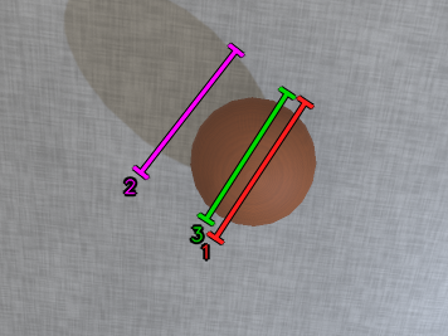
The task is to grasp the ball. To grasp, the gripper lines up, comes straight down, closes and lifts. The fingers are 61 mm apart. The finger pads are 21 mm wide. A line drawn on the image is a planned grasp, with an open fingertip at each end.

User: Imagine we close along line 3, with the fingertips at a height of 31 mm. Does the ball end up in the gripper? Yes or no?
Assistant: Yes
